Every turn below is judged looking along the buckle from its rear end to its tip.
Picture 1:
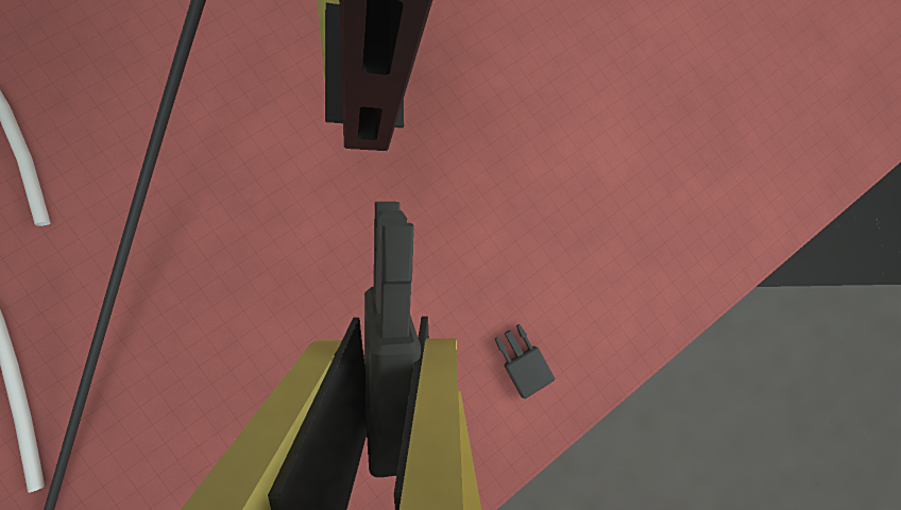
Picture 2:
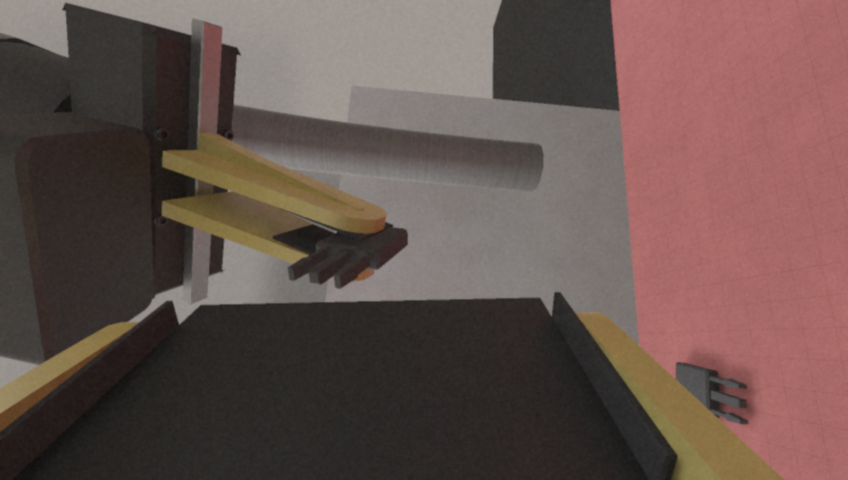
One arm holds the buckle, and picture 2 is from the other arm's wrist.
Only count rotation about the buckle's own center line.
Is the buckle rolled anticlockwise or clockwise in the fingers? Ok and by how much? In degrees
14° clockwise
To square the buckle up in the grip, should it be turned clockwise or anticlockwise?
Anticlockwise
